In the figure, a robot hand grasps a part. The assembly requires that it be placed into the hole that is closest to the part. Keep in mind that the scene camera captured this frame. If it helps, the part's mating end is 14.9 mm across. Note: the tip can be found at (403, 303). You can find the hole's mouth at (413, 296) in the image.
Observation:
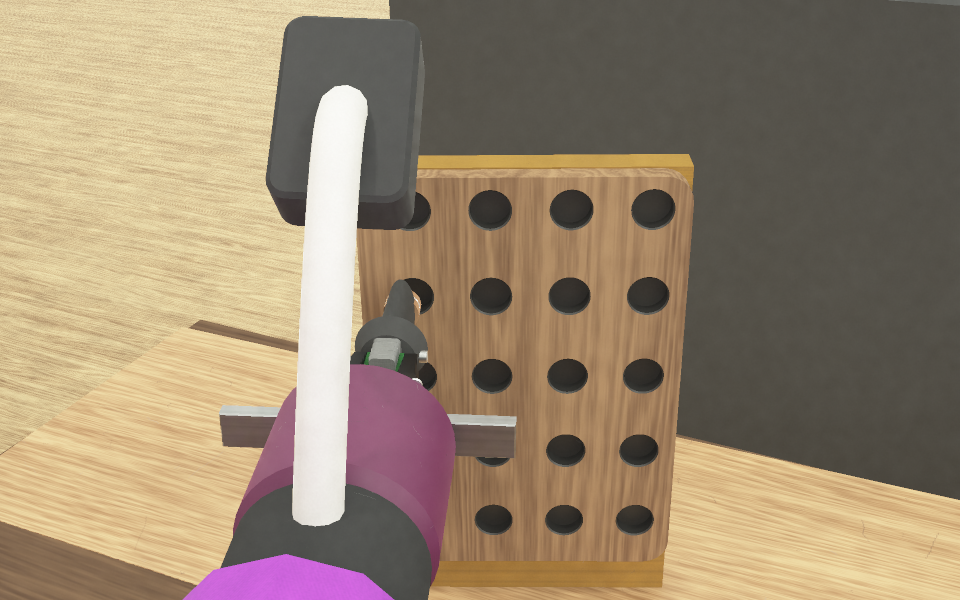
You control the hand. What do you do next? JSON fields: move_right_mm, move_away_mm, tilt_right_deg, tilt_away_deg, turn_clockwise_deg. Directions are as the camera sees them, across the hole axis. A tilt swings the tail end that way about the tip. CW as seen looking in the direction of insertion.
{"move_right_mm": 3.4, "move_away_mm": 0.0, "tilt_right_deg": 3, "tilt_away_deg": 0, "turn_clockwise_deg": 0}
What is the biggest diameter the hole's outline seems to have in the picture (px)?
39 px
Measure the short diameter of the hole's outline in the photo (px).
35 px
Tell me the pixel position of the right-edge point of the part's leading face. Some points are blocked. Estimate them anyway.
(420, 306)
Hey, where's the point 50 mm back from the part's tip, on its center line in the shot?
(387, 362)
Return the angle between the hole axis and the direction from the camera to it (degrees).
27.2°
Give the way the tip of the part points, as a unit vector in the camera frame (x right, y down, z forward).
[0.07, -0.45, 0.89]
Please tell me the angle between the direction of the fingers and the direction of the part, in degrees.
0.0°
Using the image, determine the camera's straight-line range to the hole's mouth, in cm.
48.0 cm
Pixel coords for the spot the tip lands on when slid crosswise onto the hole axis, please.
(411, 304)
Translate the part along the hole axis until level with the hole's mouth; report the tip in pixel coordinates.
(405, 295)
